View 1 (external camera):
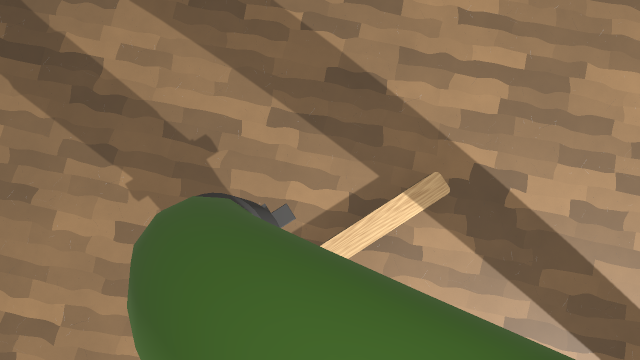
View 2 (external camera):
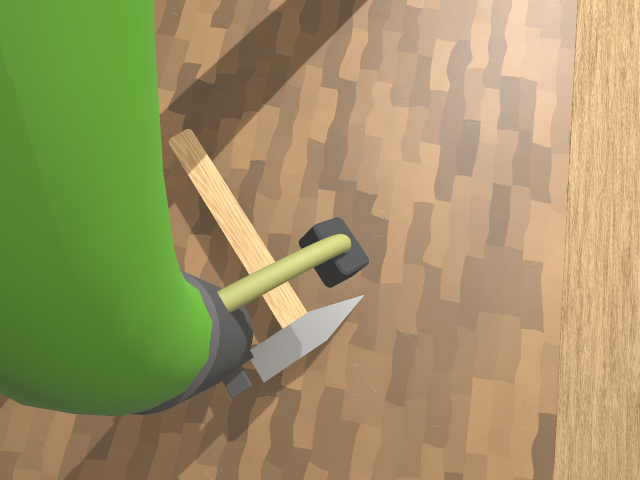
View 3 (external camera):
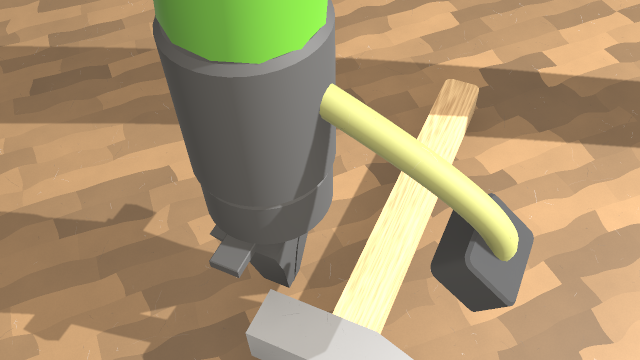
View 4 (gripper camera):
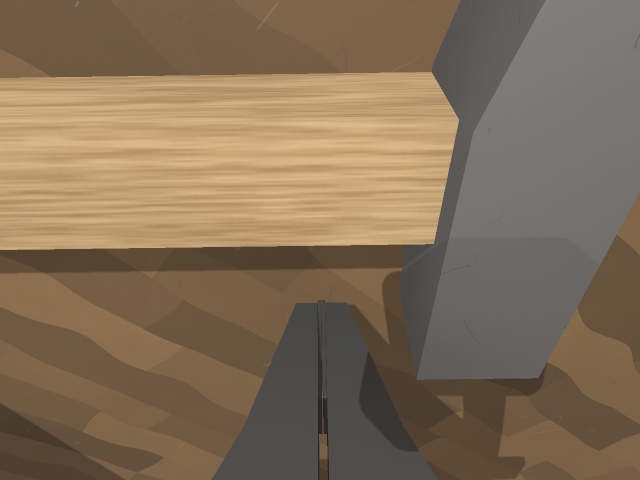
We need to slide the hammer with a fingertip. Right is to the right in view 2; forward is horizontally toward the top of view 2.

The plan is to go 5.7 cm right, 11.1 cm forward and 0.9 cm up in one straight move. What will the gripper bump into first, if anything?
The hammer
